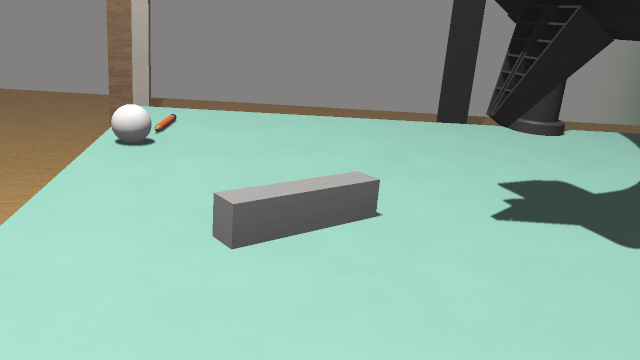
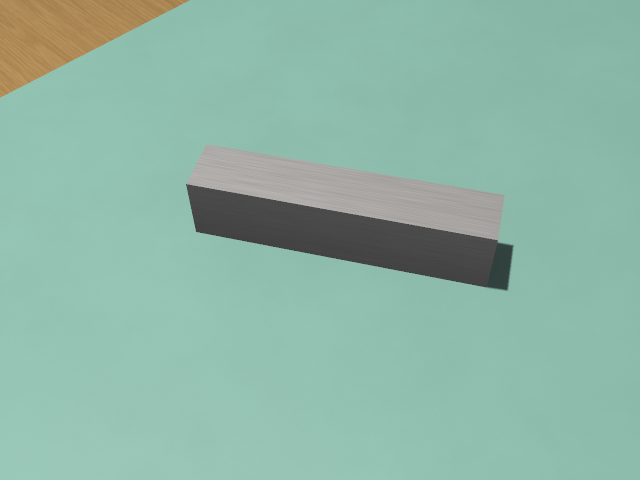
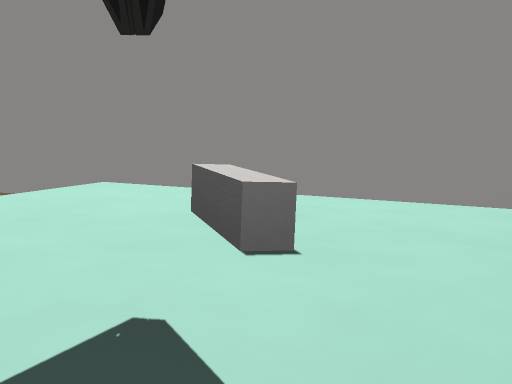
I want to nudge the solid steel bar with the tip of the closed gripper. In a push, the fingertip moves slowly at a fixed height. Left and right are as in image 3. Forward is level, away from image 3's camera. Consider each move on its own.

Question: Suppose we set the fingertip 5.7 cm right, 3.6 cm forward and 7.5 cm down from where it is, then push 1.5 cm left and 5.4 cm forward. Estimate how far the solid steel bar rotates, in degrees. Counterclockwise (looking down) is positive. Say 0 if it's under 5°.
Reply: 0

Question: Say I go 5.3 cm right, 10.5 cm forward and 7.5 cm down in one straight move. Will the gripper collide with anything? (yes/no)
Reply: yes

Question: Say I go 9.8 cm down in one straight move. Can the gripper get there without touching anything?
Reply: No

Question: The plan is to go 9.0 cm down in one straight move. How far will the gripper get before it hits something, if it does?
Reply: About 8.1 cm

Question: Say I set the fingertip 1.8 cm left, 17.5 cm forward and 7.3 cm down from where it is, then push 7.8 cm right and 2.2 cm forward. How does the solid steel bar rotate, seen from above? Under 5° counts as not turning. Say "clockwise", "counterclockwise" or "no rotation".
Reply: clockwise

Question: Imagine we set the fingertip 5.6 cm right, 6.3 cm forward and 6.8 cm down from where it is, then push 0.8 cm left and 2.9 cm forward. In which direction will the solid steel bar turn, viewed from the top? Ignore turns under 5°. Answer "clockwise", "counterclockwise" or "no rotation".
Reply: no rotation

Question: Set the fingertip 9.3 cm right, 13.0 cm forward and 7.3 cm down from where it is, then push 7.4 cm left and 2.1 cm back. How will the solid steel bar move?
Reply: It slides, and turns clockwise by about 30° (seen from above).

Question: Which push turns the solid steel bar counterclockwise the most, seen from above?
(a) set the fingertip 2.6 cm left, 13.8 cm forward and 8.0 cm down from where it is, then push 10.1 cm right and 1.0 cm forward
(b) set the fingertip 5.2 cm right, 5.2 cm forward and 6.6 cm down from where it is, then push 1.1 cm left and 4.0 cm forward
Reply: (a)

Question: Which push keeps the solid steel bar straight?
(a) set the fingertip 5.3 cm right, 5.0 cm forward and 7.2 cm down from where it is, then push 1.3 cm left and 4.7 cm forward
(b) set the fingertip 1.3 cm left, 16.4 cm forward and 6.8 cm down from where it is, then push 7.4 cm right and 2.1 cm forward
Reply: (a)

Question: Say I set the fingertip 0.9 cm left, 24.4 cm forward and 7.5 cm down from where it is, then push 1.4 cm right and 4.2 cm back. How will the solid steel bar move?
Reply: It slides along with almost no turn.
